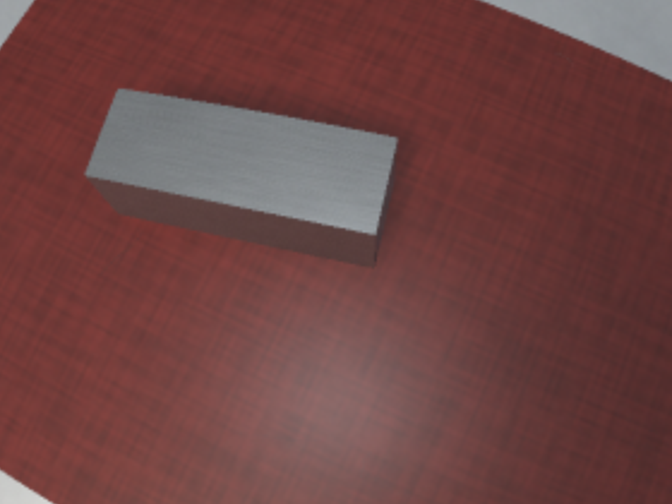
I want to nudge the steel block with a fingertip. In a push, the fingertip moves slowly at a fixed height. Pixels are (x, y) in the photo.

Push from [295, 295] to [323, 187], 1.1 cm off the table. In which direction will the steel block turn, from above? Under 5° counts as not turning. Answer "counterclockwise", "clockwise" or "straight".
counterclockwise
